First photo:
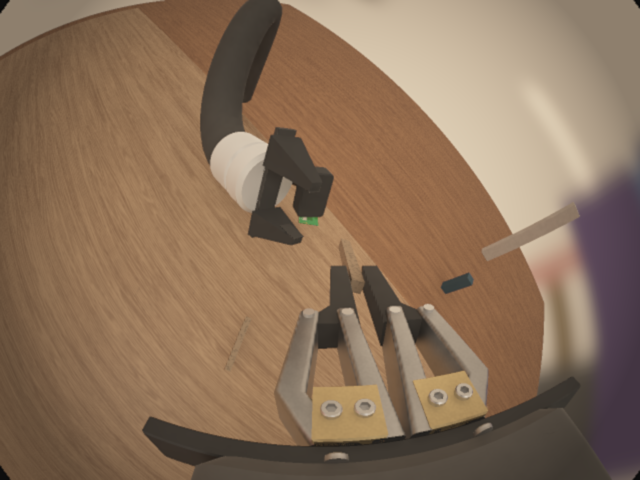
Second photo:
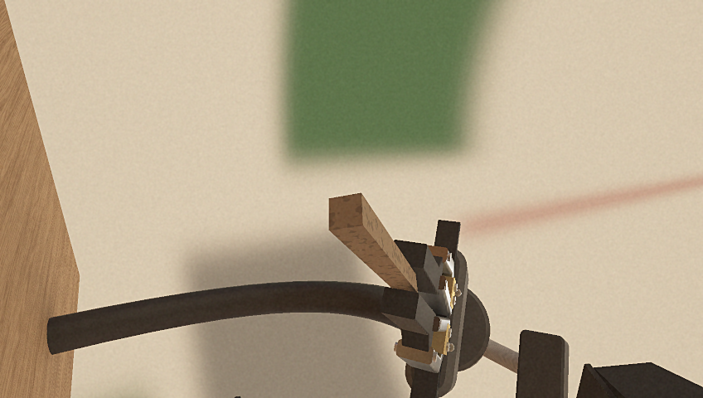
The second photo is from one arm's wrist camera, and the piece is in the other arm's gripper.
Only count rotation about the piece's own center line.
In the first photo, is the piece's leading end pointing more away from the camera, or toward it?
away

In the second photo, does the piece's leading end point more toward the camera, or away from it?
toward

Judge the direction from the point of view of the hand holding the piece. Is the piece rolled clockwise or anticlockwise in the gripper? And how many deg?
clockwise, 16°

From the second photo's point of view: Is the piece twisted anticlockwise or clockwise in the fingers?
anticlockwise
